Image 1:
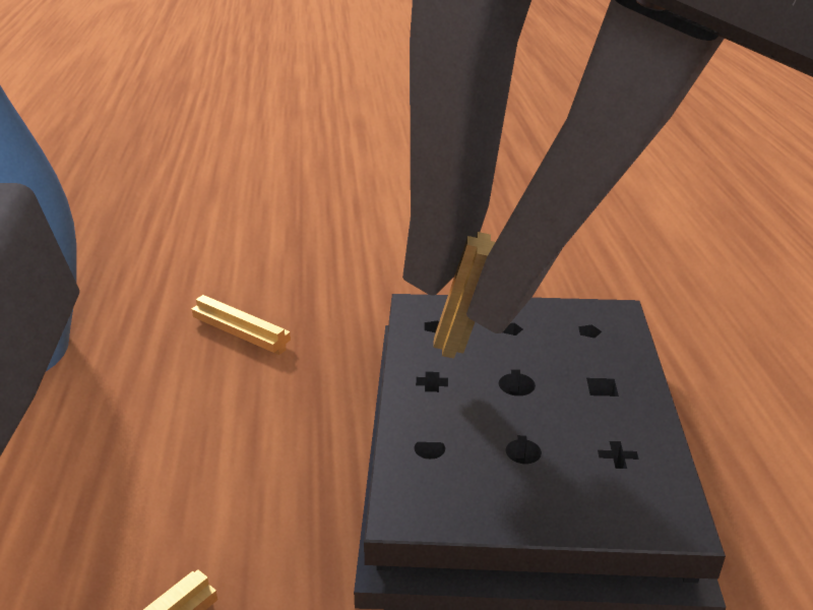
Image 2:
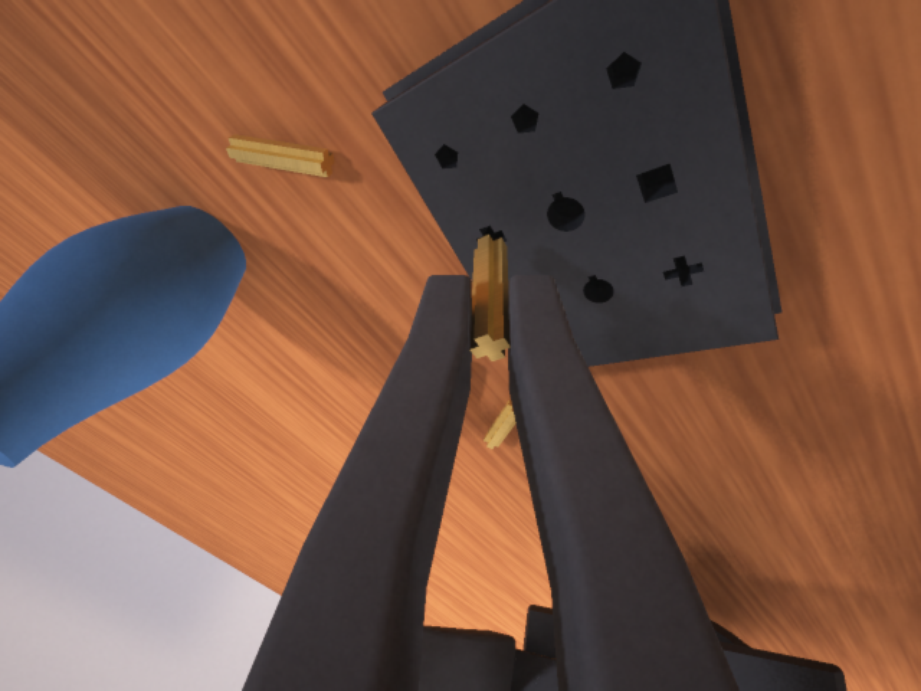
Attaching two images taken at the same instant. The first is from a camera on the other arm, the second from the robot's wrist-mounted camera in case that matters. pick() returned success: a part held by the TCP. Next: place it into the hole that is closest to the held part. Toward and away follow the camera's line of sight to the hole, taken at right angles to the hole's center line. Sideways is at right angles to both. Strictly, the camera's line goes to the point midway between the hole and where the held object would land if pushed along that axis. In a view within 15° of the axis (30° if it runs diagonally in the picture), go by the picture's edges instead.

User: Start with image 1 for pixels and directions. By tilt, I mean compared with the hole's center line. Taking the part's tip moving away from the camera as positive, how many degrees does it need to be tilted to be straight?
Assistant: -10°
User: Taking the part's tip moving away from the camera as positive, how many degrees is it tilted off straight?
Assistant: 10°
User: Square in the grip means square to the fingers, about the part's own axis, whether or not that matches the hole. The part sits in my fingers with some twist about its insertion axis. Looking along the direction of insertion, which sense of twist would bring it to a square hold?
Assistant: Clockwise
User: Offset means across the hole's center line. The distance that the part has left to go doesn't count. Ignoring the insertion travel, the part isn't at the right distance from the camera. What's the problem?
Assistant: It's too far from the camera.
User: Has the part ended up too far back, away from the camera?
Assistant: Yes
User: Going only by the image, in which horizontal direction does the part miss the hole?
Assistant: Rightward
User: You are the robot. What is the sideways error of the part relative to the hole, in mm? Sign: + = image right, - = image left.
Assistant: +4 mm
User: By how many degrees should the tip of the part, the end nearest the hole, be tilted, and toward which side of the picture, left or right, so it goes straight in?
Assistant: 12° to the right
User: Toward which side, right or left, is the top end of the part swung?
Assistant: right
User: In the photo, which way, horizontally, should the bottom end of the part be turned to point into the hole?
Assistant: Right
